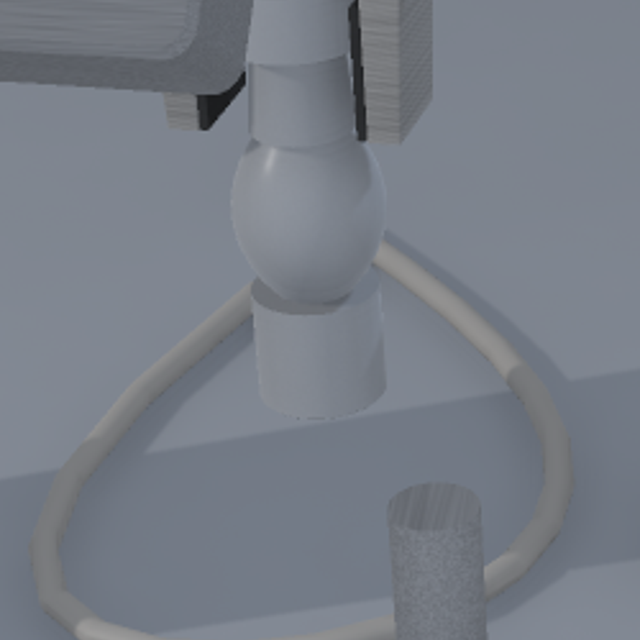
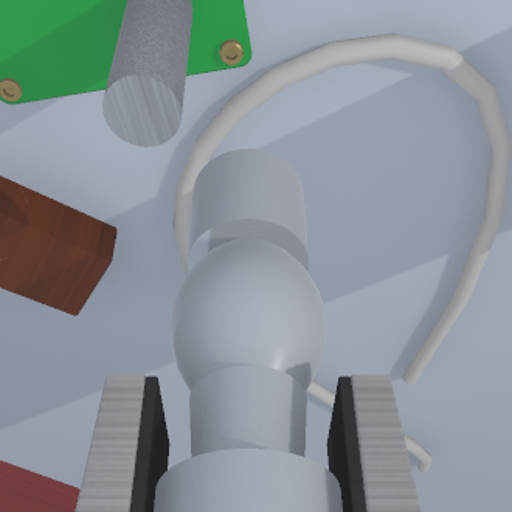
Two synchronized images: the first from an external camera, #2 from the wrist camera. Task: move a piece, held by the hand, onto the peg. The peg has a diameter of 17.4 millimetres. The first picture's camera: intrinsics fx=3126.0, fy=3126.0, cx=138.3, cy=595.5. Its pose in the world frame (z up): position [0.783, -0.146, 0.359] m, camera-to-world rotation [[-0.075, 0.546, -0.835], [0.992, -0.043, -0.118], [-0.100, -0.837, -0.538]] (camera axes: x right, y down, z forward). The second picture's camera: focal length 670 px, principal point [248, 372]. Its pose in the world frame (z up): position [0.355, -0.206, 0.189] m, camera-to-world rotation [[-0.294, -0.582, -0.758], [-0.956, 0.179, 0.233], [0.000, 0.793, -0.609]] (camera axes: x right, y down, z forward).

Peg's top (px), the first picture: [434, 506]
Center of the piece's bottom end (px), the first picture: [323, 388]
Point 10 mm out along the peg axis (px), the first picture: [431, 460]
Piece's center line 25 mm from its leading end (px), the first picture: [314, 270]
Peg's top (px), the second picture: [142, 112]
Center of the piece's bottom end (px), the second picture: [248, 196]
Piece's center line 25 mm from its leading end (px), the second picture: [248, 277]
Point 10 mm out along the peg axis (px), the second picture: [137, 139]
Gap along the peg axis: 17.7 mm
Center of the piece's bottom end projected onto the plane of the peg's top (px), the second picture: [248, 147]
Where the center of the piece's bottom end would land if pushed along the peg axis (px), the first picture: [329, 469]
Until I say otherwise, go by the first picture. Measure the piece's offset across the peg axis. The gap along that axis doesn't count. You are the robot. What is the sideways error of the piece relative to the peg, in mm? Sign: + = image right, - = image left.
-19.2 mm
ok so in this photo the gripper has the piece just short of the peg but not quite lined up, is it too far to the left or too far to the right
too far to the left
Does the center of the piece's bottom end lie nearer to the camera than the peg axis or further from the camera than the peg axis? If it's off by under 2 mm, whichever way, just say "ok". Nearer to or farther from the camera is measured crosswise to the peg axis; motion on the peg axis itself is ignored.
Further
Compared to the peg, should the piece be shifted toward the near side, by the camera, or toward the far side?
Toward the near side, 16.3 mm.
